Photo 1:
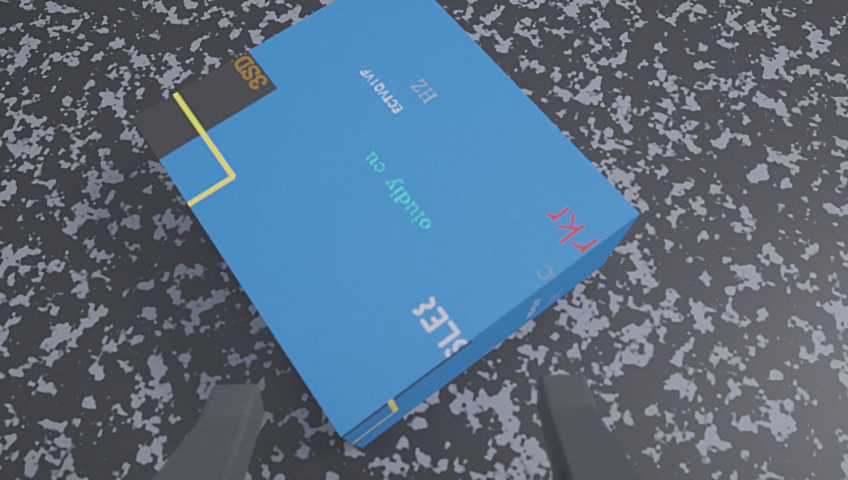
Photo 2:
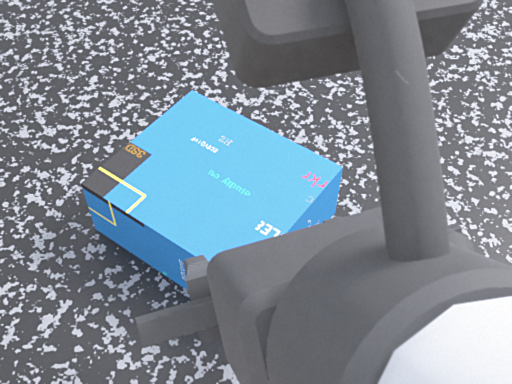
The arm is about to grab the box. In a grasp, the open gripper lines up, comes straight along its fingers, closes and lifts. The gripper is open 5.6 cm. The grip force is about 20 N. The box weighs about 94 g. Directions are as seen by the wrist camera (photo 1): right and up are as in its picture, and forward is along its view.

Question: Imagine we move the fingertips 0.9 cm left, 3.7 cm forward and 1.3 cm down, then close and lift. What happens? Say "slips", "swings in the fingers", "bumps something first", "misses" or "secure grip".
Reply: slips

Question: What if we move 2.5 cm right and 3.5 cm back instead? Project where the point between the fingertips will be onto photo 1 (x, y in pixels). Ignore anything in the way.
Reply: [556, 452]

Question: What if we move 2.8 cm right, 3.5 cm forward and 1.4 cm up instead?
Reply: [512, 308]

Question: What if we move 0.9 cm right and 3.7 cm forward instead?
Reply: [439, 360]

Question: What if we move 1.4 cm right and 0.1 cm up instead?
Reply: [466, 389]

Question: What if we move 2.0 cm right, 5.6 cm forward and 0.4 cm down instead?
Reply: [475, 361]
